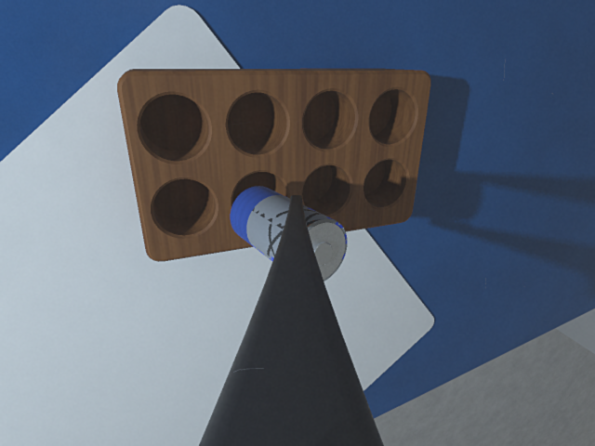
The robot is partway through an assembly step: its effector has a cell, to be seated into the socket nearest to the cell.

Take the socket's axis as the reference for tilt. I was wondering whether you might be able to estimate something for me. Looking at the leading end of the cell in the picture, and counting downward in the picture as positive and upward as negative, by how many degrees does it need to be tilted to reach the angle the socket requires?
-1.6°
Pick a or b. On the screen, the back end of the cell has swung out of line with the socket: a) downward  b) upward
b
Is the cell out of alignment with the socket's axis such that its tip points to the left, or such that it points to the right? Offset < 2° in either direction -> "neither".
Left
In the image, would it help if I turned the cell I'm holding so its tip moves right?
Yes
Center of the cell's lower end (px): (255, 213)
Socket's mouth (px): (261, 199)
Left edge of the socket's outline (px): (233, 203)
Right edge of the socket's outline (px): (287, 196)
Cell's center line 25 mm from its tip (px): (284, 230)
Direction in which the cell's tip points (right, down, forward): [-0.56, -0.31, 0.77]
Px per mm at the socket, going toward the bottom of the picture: 1.8
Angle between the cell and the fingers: 34.0°
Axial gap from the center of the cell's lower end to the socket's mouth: 16 mm
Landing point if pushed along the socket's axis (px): (247, 201)
